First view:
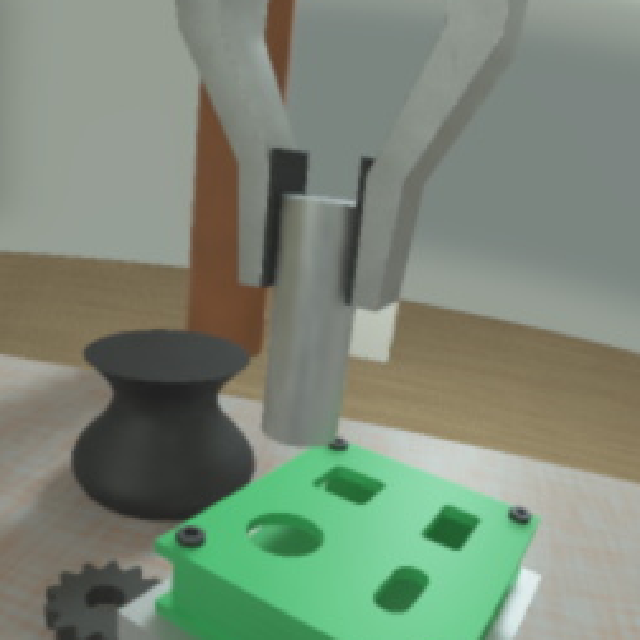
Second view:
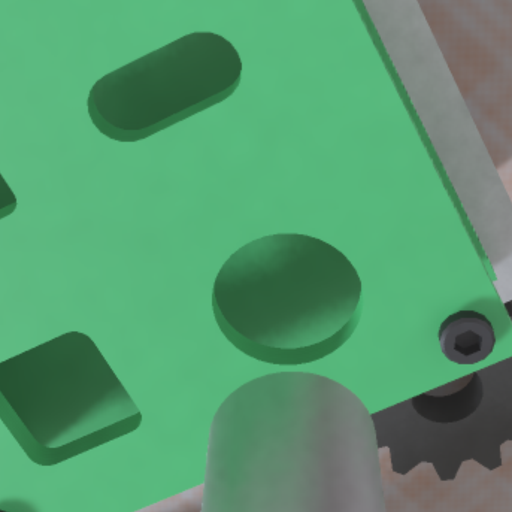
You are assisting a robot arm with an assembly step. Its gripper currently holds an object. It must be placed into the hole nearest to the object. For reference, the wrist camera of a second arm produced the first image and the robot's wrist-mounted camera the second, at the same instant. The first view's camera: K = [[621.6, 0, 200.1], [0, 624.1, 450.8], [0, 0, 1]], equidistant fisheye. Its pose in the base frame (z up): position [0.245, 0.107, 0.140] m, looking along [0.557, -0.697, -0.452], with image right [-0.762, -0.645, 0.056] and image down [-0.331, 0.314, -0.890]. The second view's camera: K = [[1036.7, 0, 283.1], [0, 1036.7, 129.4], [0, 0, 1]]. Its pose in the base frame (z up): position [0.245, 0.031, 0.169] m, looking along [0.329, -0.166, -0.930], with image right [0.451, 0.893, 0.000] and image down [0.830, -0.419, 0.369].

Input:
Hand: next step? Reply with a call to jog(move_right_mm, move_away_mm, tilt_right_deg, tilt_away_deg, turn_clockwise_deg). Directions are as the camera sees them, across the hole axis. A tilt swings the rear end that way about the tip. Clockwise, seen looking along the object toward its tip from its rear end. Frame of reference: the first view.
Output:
jog(0.3, 0.2, 0, 0, 0)
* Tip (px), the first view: [298, 430]
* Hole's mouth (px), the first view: [285, 533]
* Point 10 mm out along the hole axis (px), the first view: [290, 496]
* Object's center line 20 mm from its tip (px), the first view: [310, 338]
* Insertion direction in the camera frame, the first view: [-0.06, 0.89, 0.45]
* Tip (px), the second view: [292, 441]
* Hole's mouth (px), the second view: [287, 300]
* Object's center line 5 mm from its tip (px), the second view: [292, 477]
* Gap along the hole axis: 26.0 mm
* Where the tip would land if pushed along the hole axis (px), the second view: [290, 300]
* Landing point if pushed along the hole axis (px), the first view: [284, 533]

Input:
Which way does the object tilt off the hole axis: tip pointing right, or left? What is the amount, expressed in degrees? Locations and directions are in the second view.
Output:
0 deg
